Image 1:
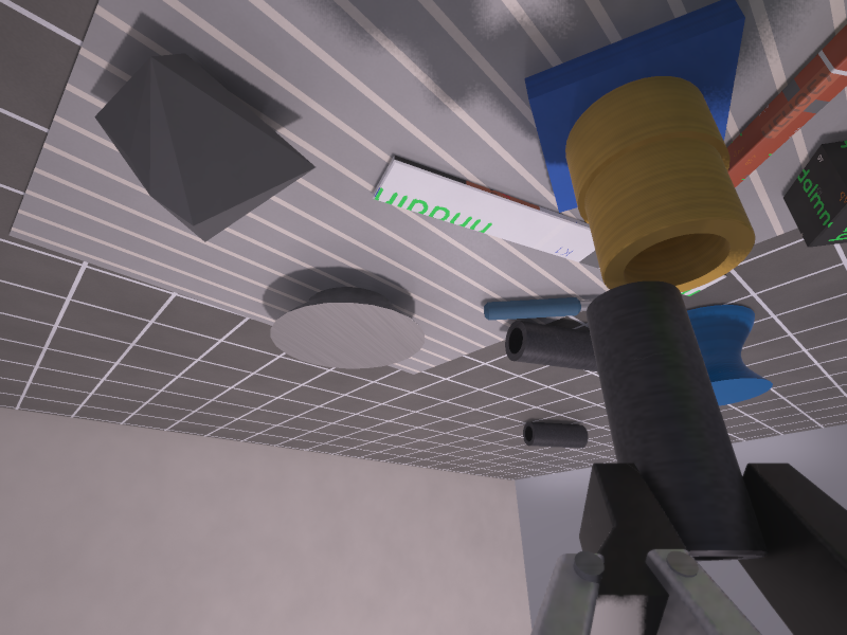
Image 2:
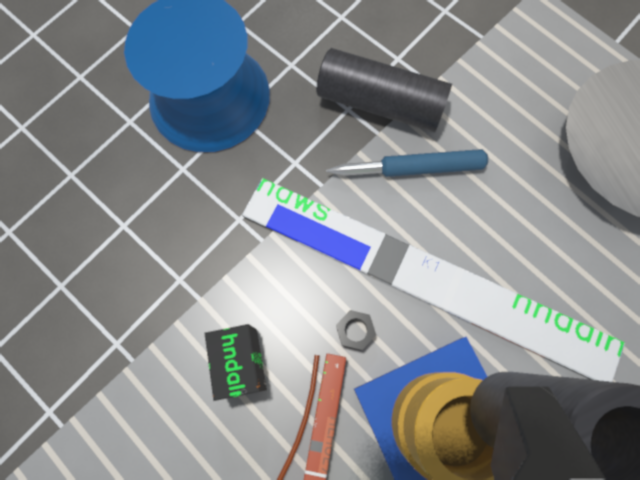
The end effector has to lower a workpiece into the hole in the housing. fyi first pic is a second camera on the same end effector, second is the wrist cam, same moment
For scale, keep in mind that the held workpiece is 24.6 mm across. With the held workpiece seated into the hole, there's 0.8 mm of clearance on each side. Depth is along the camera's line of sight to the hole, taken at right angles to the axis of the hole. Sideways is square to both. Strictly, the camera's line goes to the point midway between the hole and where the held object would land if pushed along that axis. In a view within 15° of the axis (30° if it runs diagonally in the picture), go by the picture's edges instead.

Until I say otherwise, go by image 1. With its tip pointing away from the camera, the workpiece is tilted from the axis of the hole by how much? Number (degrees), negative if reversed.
3
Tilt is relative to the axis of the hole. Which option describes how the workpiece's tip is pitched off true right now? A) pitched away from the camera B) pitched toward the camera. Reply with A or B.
A
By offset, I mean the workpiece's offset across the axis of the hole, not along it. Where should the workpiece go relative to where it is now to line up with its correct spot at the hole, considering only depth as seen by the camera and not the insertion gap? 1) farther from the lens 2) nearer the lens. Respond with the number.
2
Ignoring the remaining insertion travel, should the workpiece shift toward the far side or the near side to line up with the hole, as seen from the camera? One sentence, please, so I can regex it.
It should shift toward the near side.
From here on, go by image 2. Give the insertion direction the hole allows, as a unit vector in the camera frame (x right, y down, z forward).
[0.03, 0.26, 0.96]
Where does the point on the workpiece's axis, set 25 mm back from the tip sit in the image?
[544, 422]
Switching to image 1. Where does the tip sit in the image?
[632, 306]
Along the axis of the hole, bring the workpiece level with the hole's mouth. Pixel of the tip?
[625, 281]
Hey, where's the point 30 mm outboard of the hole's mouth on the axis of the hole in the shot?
[709, 366]
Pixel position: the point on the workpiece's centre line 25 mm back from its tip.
[654, 390]
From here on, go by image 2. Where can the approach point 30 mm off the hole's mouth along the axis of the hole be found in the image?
[502, 450]
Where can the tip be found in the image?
[509, 411]
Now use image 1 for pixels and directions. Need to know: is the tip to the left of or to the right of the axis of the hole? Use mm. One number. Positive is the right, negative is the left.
-13.1
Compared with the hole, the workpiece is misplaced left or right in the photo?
Left
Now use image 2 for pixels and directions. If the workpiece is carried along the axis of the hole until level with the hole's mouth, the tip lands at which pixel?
[500, 409]
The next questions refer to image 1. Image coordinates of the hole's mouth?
[674, 263]
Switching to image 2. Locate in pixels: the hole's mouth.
[472, 437]
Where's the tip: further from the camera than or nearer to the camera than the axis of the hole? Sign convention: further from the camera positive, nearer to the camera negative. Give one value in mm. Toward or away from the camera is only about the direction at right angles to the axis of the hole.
7.3
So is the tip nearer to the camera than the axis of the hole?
No
